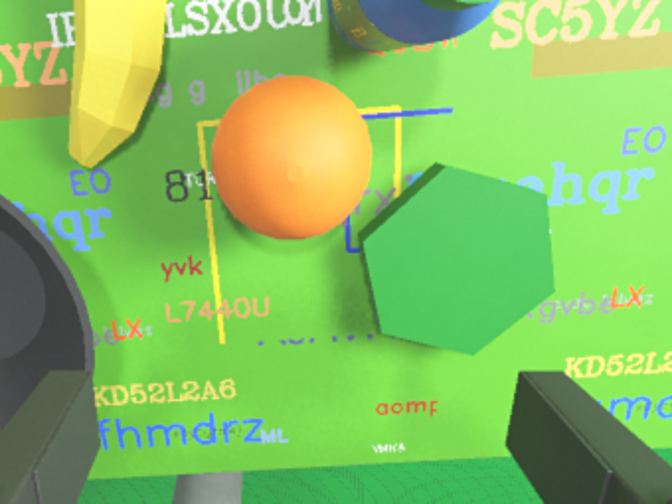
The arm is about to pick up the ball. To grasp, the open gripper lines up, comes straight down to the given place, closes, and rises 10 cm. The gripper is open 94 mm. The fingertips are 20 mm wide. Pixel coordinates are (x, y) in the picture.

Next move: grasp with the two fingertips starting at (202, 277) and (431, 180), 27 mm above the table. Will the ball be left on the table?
Yes
